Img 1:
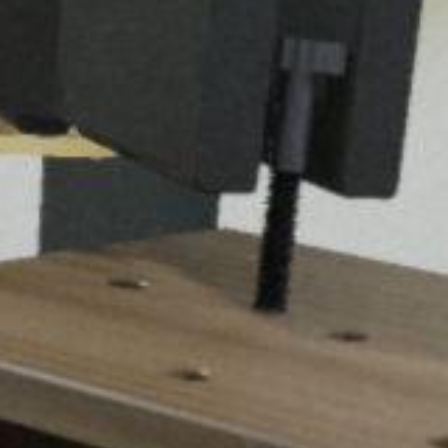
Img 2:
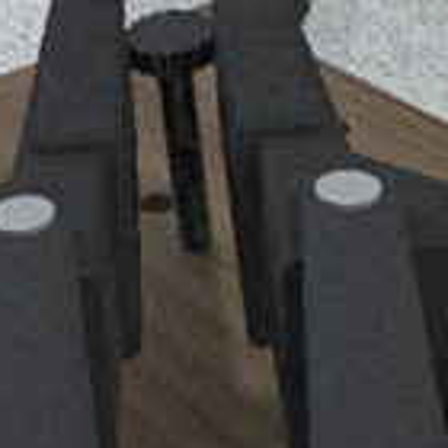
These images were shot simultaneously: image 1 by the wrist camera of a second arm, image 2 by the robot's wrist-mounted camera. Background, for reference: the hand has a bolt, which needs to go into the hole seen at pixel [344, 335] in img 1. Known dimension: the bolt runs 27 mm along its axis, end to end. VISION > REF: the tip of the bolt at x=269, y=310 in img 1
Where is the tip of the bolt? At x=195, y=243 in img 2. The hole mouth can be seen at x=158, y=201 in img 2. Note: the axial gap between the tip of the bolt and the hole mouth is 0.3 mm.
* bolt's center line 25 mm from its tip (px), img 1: x=298, y=64
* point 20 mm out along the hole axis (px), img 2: x=145, y=50
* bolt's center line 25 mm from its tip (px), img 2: x=172, y=51
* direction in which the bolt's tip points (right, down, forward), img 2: [0.10, 0.86, 0.50]
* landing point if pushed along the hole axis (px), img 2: x=196, y=245
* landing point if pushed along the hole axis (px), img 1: x=269, y=312
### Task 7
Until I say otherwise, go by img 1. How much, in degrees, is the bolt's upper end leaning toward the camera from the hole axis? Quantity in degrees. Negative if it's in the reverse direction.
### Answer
-5
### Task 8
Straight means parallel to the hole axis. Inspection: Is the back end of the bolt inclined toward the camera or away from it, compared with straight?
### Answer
The back end is inclined 5° away from the camera.
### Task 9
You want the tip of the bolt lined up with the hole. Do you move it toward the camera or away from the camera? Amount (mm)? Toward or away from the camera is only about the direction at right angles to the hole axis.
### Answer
toward, 7.2 mm
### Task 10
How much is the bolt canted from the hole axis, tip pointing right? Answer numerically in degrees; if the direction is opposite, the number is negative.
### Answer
0
